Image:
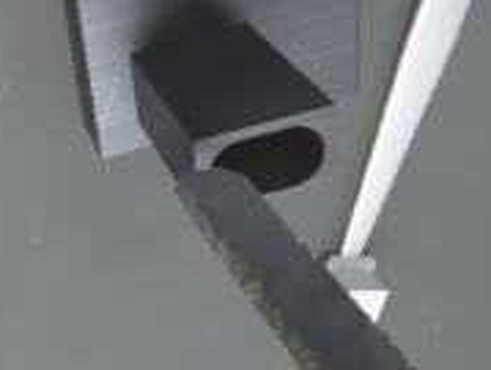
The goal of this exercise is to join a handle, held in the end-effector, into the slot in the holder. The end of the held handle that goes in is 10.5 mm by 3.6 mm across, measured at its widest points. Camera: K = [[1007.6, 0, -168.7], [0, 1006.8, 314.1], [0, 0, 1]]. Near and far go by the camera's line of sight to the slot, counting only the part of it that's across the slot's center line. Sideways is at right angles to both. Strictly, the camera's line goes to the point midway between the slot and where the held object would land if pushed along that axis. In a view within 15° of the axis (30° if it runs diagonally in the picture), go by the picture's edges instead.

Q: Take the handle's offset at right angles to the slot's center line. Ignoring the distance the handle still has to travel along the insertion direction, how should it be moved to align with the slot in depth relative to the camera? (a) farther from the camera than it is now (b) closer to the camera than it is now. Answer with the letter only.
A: a

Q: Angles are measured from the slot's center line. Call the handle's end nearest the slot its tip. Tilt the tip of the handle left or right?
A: Right

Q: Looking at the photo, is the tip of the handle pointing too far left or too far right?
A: It's pointing too far left.

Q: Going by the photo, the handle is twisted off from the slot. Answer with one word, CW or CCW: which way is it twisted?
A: CW

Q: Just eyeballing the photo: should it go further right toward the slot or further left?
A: It should go further right.

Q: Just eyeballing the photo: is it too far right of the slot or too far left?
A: It's too far left.
